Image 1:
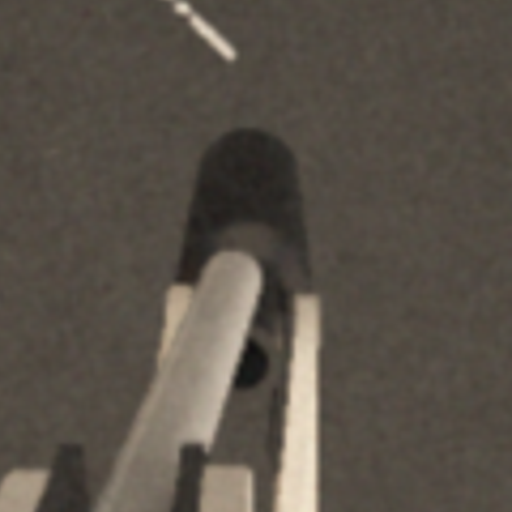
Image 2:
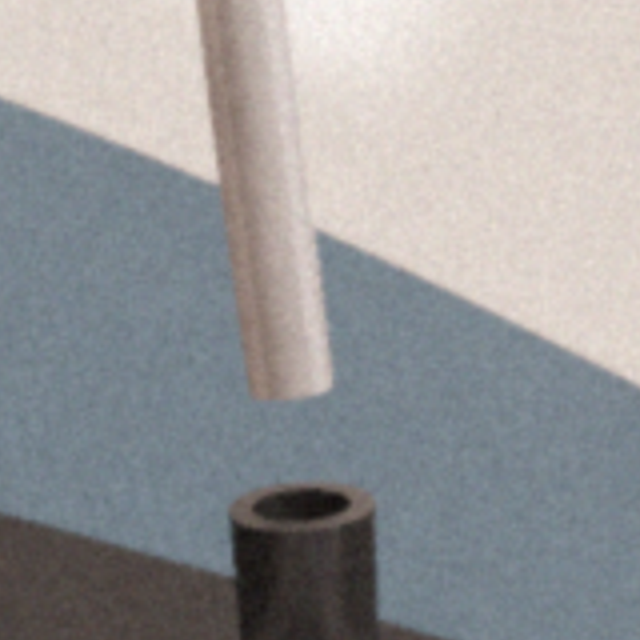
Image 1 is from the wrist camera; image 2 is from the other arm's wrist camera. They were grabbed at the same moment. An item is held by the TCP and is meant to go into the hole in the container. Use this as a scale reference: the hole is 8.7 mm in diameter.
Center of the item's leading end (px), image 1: [232, 278]
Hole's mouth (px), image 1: [240, 363]
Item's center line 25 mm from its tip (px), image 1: [209, 336]
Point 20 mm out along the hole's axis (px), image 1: [238, 417]
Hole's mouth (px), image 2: [301, 504]
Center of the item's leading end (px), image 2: [291, 389]
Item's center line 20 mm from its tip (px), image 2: [263, 183]
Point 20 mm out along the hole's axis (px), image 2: [290, 275]
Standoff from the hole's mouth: 6.4 mm
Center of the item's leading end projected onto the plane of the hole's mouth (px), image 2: [294, 452]
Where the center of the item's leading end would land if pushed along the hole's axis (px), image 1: [233, 265]
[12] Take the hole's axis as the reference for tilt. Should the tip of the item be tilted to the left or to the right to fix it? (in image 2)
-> The tip should be tilted to the left.
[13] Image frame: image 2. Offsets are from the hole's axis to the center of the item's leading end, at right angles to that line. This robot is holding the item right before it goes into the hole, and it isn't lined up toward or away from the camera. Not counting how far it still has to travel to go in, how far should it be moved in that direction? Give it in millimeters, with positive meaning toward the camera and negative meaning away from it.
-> +15.3 mm
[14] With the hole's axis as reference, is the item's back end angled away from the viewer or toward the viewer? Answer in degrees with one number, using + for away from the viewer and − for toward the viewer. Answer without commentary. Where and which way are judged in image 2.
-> 1
